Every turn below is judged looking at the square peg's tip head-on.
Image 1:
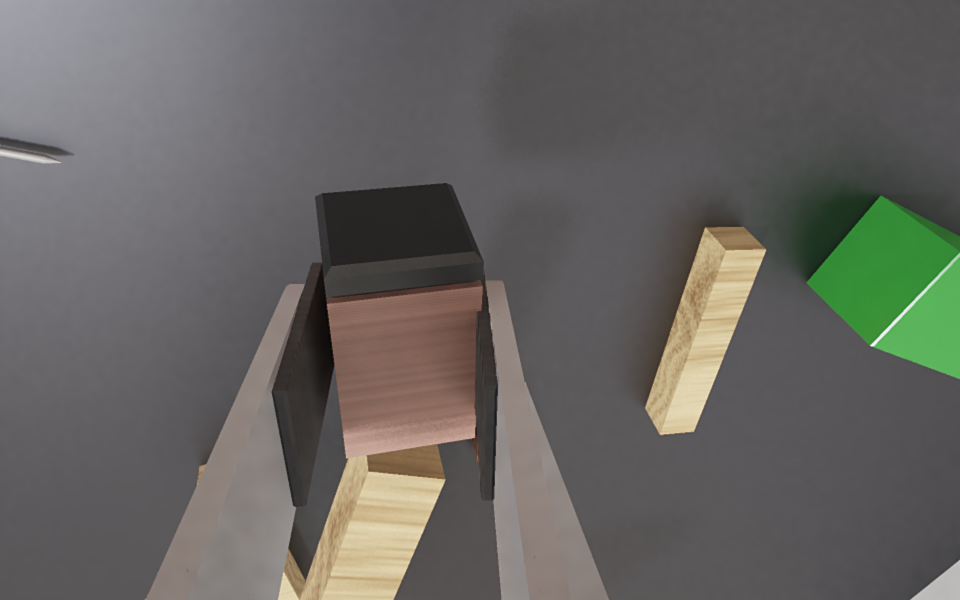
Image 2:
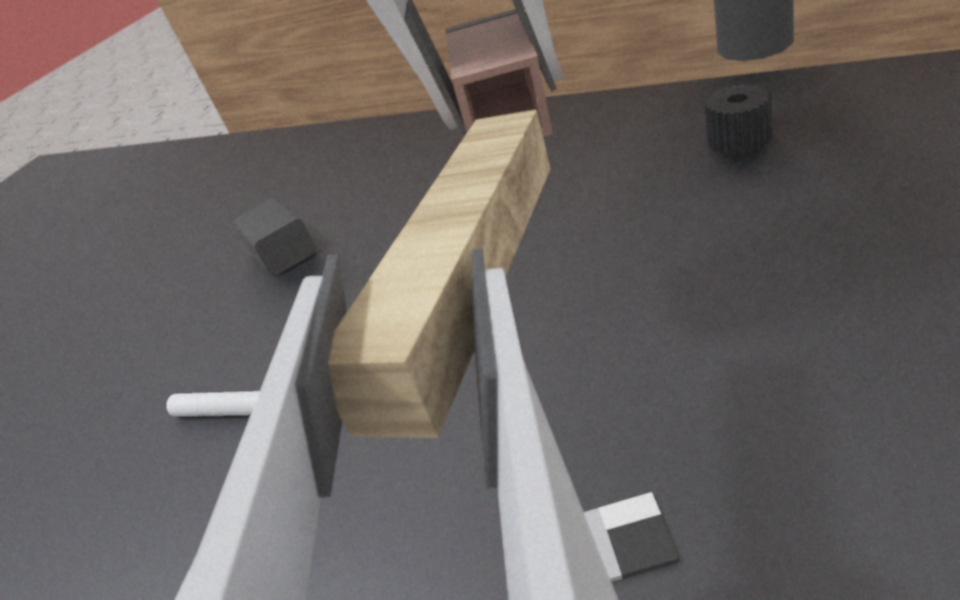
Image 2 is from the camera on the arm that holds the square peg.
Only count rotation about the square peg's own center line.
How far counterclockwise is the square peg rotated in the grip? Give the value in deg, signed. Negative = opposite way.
-16
